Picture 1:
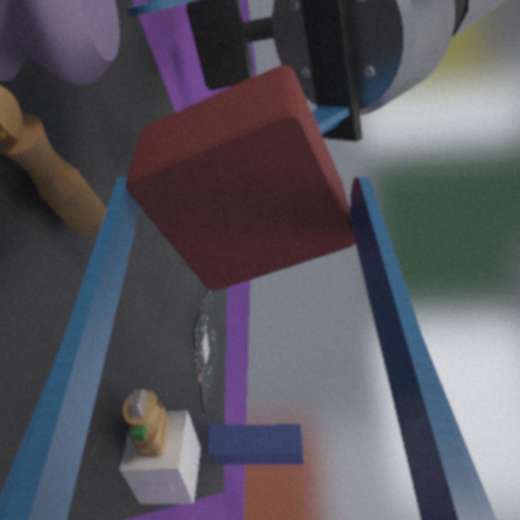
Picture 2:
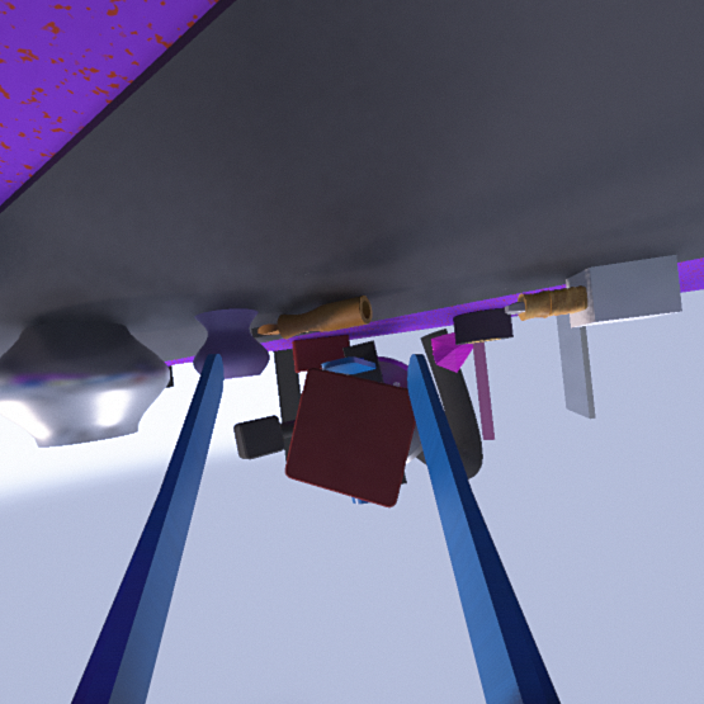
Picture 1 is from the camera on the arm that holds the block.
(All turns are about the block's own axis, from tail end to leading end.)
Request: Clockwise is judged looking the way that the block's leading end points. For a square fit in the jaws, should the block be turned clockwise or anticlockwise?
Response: Clockwise
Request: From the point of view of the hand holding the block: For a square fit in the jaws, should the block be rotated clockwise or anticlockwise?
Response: Clockwise
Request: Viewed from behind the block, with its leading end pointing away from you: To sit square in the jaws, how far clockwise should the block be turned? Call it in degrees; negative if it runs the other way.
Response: +25.8
